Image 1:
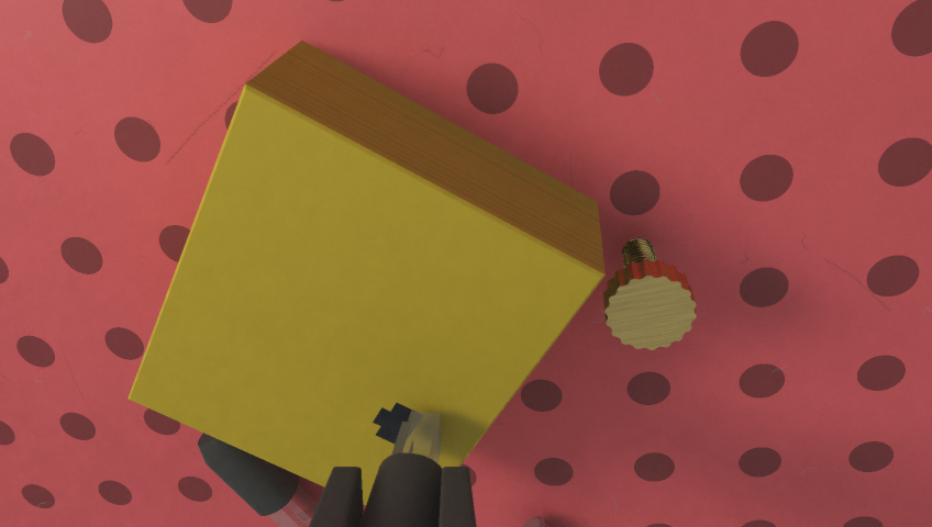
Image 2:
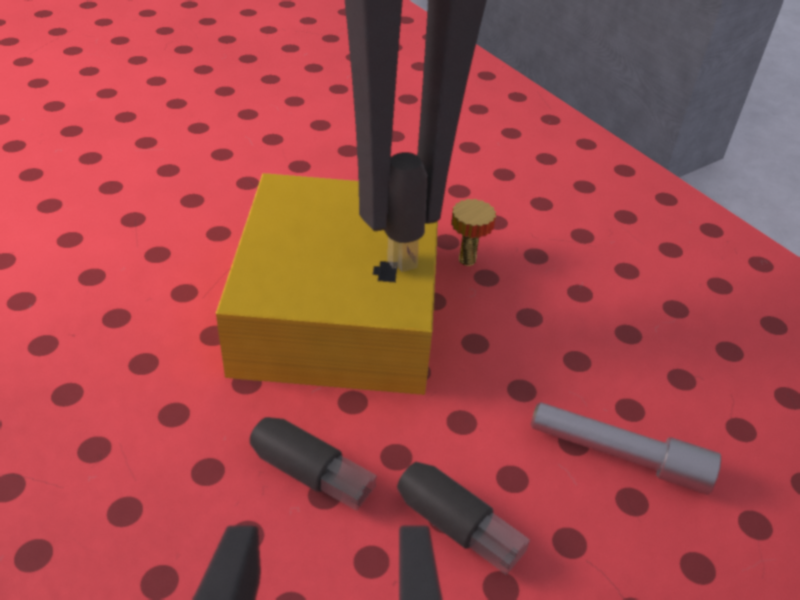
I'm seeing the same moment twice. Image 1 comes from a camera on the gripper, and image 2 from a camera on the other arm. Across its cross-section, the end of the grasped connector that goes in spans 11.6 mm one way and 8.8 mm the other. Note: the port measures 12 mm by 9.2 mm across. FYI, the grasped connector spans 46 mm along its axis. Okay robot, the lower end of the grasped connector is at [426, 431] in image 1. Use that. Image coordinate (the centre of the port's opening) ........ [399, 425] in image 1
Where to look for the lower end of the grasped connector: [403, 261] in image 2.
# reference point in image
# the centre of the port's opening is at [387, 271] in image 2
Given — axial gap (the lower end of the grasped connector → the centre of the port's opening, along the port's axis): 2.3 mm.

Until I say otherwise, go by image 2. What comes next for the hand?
Swing the grasped connector's rear end 2° to the right, pivoting on its tip. Roll it 29° clockwise, as seen from its rear end. Move the grasped connector 5.7 mm to the left and 4.0 mm nearer to the camera. Then push it straight in.
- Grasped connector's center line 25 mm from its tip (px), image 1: [402, 515]
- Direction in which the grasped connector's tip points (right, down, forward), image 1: [0.14, -0.48, 0.87]
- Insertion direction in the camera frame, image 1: [0.11, -0.49, 0.86]
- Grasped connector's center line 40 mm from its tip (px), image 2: [405, 174]
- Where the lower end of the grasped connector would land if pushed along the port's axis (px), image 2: [403, 265]
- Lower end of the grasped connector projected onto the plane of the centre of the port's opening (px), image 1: [428, 424]

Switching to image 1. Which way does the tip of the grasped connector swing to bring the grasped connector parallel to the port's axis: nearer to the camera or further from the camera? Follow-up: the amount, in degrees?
0°

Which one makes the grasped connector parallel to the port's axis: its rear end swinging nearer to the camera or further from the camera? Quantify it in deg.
0°
